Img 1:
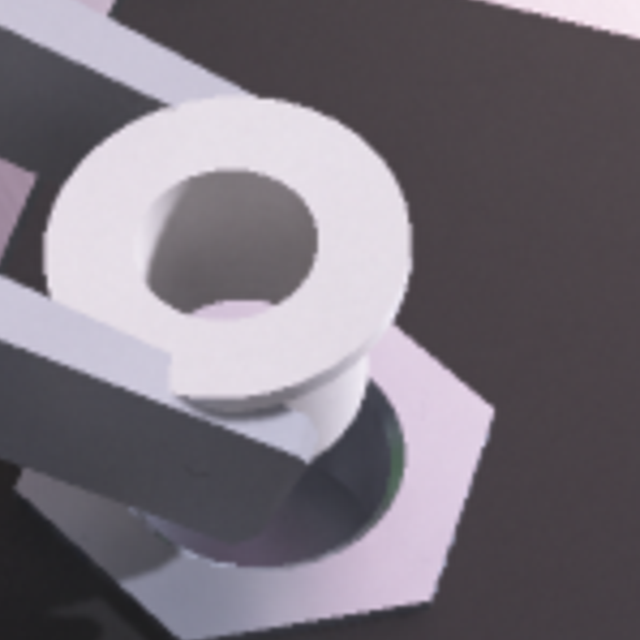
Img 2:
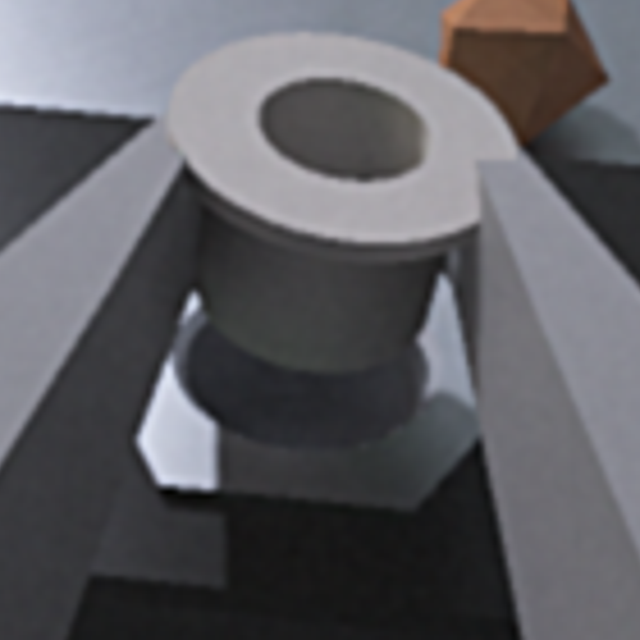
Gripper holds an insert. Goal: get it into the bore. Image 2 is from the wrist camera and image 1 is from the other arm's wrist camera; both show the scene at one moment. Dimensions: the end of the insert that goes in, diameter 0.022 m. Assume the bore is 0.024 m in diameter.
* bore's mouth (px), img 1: (256, 448)
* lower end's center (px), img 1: (239, 371)
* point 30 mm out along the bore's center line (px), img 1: (275, 218)
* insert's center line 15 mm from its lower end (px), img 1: (228, 266)
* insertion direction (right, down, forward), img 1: [-0.01, 0.48, 0.88]
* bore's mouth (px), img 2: (308, 354)
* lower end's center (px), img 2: (312, 285)
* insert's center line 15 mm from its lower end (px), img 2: (339, 155)
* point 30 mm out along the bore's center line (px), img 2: (326, 82)
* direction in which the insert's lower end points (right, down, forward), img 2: [-0.17, 0.80, 0.58]
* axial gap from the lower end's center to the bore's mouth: 10.0 mm
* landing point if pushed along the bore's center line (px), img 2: (306, 368)
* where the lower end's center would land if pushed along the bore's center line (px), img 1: (233, 443)
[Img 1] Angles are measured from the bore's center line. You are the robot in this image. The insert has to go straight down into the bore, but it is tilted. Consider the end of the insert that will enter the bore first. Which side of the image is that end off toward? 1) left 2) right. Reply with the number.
2
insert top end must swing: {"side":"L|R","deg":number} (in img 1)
{"side":"R","deg":6}
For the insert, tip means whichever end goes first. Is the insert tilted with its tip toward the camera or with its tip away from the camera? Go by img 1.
It's tilted 5° with its tip away from the camera.
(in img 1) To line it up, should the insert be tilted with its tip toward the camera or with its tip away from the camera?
Tilt it 5° with its tip toward the camera.
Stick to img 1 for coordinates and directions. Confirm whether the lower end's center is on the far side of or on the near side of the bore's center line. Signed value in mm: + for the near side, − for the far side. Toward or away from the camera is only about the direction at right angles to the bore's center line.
-0.4
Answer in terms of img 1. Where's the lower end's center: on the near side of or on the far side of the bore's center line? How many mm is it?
far side, 0.4 mm
